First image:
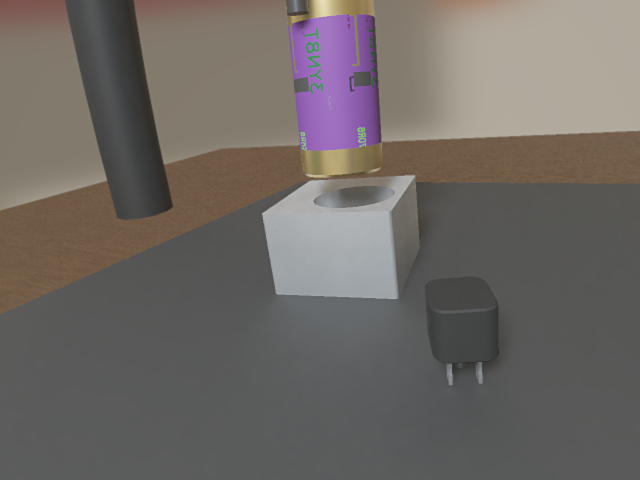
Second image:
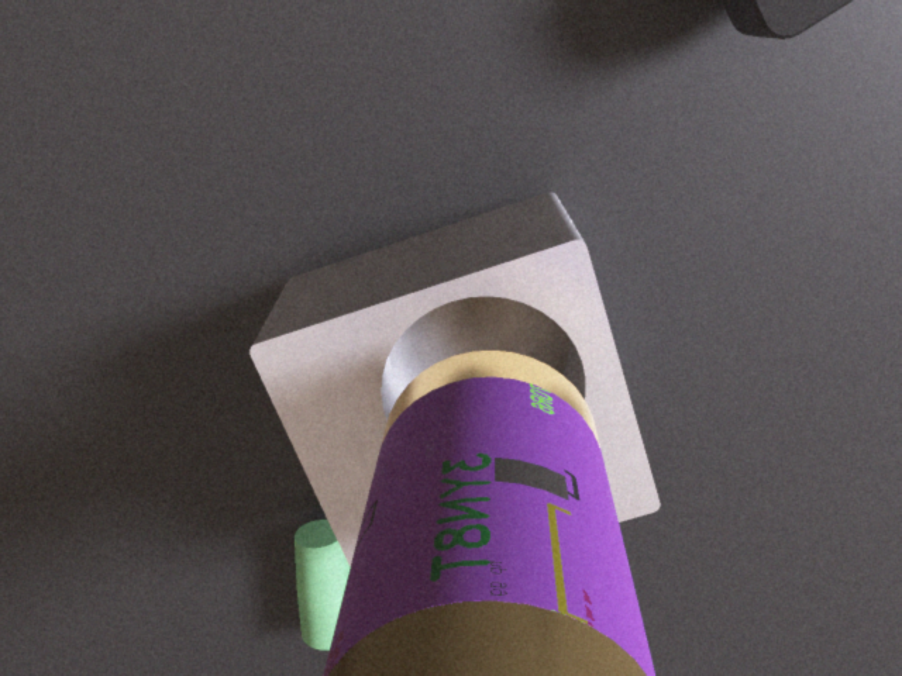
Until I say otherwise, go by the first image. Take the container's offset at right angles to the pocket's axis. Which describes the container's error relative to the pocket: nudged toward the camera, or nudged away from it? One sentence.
It's nudged away from the camera.
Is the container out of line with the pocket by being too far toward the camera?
No
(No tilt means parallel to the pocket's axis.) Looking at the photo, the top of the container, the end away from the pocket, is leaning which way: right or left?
right
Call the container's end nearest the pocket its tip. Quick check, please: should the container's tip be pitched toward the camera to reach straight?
No
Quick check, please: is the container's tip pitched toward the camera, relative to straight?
Yes
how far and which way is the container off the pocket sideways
5.4 mm left
